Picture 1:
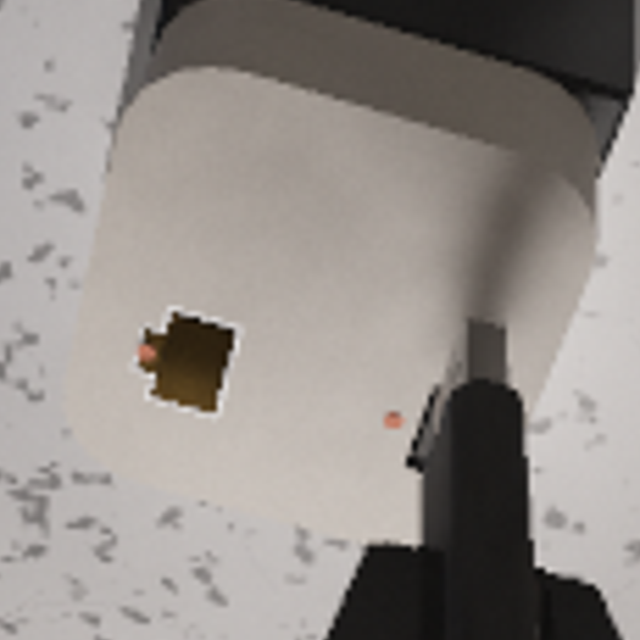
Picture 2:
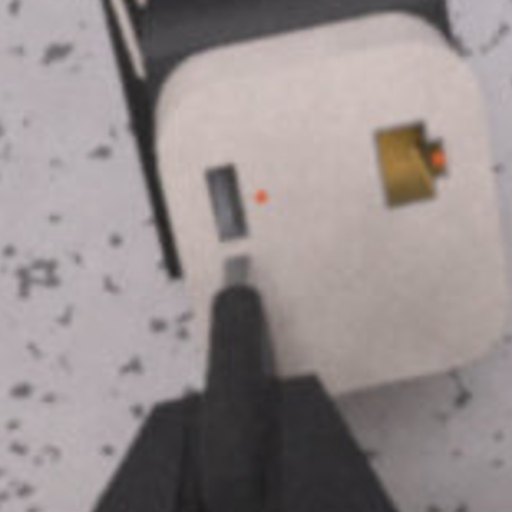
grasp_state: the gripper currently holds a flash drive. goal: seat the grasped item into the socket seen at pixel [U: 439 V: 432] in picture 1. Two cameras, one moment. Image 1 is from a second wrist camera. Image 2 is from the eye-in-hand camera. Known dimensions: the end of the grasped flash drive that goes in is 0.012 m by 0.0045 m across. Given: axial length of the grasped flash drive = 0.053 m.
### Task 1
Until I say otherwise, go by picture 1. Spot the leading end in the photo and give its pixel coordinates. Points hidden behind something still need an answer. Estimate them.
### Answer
(469, 366)

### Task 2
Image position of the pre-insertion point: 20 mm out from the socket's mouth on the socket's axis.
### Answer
(421, 559)

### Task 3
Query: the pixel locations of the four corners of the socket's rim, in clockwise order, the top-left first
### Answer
(433, 384), (476, 396), (444, 478), (403, 467)

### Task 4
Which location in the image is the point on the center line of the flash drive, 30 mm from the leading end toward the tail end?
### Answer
(474, 570)

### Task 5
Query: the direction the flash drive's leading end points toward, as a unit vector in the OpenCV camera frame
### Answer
[0.00, -0.58, 0.81]

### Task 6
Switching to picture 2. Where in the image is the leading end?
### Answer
(245, 290)

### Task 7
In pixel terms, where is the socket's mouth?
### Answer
(227, 203)

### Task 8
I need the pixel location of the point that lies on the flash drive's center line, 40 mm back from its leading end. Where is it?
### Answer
(242, 458)

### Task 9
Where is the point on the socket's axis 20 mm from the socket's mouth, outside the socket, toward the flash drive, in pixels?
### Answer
(235, 262)

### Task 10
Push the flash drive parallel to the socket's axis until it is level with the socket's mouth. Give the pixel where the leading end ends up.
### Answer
(244, 278)

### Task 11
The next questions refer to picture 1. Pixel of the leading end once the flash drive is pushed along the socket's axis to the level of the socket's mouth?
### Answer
(472, 343)

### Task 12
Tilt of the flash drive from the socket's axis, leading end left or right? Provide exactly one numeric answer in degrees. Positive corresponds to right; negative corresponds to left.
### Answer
-5

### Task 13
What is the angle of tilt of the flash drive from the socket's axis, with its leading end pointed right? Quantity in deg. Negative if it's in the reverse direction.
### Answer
-5

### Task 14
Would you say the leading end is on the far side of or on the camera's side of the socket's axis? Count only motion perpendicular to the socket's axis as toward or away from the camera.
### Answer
Camera's side

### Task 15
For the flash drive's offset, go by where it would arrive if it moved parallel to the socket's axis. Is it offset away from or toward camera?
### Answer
Toward

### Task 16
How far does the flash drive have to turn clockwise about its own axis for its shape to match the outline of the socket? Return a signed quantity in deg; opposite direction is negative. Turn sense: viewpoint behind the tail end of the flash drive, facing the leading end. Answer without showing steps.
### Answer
1

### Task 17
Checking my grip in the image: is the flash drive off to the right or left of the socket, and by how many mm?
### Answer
Right, 2.2 mm

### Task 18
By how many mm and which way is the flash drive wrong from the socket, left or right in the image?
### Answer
2.2 mm right

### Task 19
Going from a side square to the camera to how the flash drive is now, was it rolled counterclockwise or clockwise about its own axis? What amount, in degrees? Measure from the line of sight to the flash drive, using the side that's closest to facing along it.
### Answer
Clockwise, 17°

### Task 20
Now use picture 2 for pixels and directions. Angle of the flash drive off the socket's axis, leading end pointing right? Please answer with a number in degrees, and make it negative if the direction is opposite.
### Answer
5

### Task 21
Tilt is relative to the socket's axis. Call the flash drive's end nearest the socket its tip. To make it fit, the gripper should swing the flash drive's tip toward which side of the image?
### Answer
Left
